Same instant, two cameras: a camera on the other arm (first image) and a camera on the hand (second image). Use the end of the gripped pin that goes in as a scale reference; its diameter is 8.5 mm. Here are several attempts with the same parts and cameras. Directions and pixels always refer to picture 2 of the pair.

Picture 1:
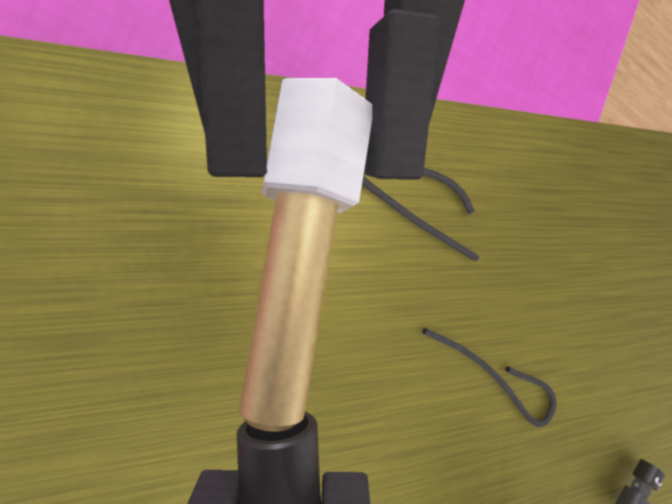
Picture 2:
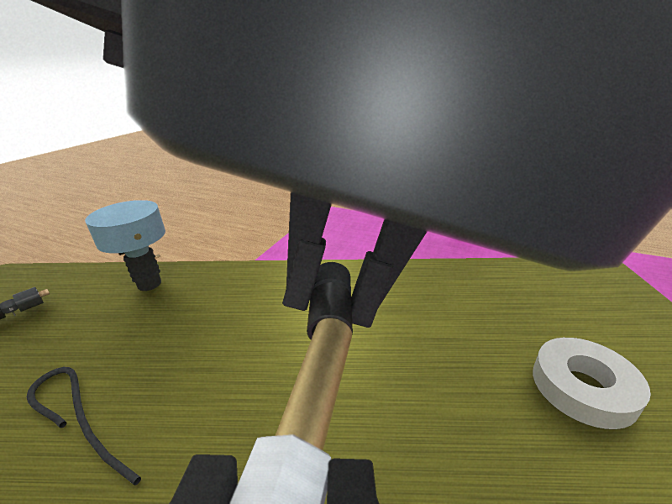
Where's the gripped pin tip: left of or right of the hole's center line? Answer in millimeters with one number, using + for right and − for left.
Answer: 1

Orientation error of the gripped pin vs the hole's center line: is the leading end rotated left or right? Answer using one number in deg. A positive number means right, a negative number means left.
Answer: 12.3

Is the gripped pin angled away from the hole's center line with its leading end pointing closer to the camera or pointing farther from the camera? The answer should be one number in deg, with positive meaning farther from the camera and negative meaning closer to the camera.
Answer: -0.8

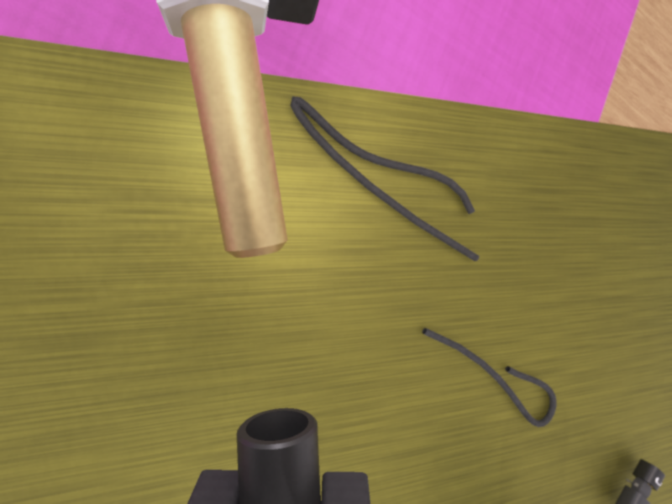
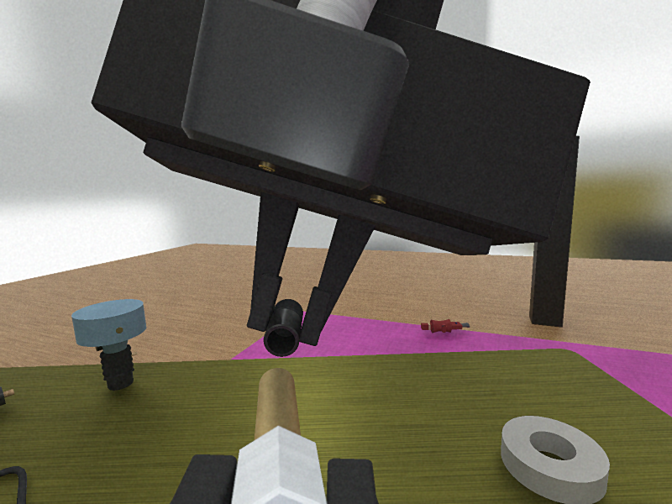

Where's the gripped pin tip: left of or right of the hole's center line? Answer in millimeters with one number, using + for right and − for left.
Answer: 1

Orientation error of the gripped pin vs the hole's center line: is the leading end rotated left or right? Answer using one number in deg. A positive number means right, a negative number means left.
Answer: -6.0

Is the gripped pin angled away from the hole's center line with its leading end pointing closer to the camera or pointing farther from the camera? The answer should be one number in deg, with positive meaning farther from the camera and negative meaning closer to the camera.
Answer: 9.1
